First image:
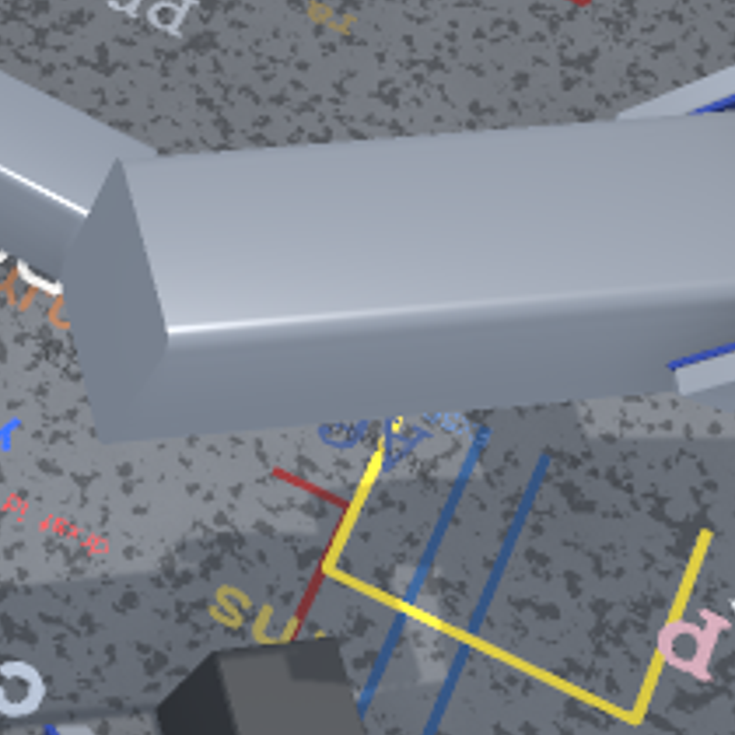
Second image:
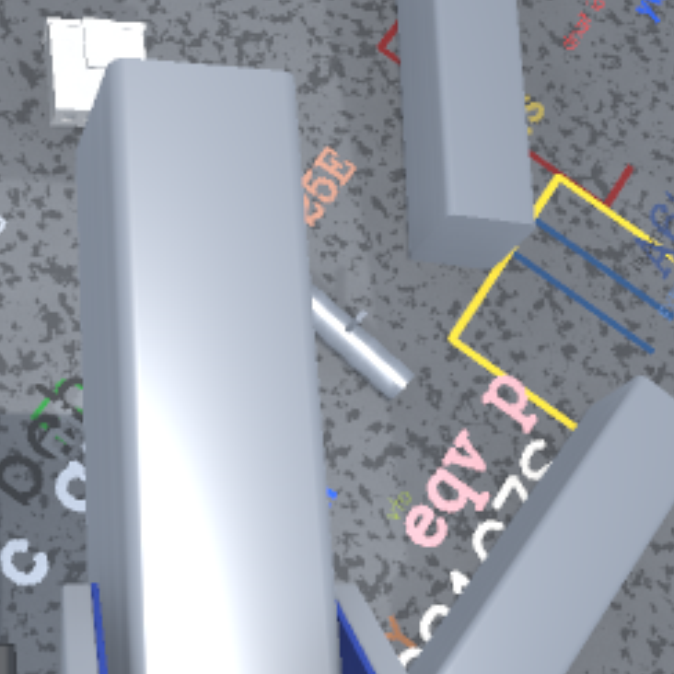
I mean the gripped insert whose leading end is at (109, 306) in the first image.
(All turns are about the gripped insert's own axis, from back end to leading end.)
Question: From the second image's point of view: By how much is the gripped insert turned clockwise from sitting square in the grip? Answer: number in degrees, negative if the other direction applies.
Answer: 10
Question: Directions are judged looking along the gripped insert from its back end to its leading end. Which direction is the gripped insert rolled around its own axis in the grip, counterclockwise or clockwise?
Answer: clockwise
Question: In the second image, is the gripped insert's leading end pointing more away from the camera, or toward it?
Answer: away
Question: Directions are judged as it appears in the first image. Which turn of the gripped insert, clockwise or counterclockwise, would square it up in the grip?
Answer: clockwise
